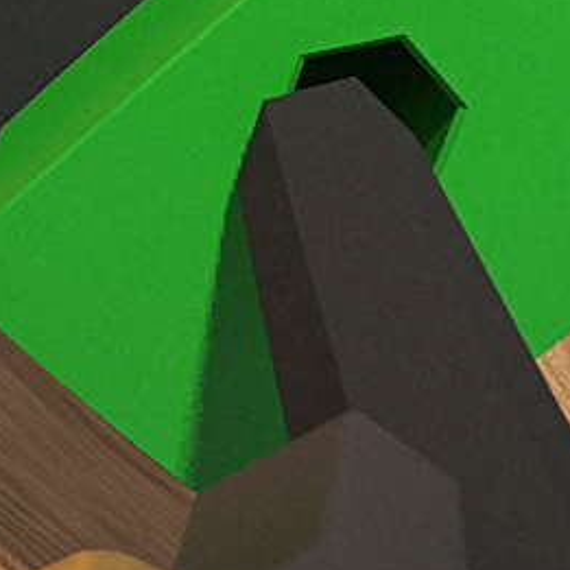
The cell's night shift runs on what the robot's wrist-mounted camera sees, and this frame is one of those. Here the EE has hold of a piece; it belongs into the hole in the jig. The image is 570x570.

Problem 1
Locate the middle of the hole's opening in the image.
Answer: (367, 129)
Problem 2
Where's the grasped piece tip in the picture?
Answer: (323, 153)
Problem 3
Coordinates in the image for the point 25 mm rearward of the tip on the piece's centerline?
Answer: (372, 287)
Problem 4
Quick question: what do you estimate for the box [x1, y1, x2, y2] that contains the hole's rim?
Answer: [277, 44, 455, 210]
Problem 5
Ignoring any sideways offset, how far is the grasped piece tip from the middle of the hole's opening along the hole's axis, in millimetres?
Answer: 2.1 mm
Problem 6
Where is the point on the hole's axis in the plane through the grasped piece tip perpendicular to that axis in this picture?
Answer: (370, 136)
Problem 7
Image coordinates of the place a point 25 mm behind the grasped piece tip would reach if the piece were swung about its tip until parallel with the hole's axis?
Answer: (354, 265)
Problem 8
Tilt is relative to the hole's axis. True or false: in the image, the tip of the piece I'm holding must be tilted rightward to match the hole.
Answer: True
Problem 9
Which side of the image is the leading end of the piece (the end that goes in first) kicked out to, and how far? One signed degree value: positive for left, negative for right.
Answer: 1.8°
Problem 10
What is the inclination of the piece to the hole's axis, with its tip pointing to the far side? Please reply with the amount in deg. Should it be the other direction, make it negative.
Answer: -6.3
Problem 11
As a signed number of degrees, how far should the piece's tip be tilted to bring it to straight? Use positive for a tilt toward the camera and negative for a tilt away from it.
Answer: -6.3°
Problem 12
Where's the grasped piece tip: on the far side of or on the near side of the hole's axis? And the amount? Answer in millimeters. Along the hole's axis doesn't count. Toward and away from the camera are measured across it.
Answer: 0.2 mm to the far side
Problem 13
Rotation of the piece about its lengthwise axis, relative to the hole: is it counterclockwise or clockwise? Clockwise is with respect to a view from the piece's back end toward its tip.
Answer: Counterclockwise
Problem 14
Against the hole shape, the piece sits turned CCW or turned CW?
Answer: CCW
